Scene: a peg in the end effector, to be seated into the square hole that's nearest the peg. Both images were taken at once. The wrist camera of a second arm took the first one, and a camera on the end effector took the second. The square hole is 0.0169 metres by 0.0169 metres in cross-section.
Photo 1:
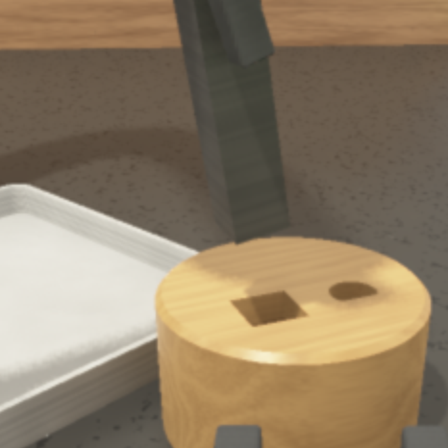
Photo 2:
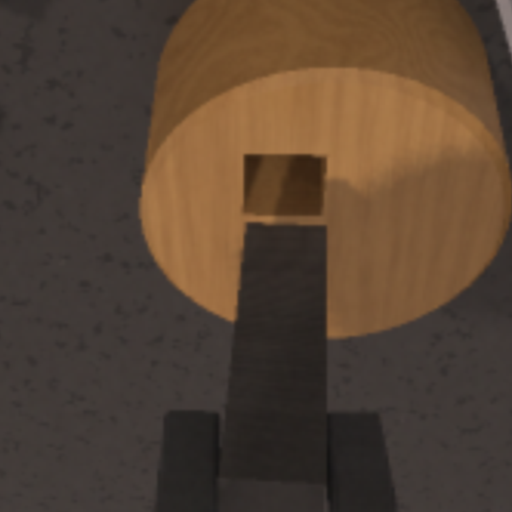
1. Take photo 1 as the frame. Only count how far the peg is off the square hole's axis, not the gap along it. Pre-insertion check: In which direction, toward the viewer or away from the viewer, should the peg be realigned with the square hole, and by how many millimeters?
Away from the viewer, 2 mm

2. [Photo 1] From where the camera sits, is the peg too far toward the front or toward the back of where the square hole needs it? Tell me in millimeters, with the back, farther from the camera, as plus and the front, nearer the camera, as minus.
-2 mm

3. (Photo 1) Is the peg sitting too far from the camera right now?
No

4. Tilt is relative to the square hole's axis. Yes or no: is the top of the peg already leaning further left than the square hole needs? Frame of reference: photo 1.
yes

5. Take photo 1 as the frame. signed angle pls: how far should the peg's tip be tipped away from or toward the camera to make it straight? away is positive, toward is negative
-6°

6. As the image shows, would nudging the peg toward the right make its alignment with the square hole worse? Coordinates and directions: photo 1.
No

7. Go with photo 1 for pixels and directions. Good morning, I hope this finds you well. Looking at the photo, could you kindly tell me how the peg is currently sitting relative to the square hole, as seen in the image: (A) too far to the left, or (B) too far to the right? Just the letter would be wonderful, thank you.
A
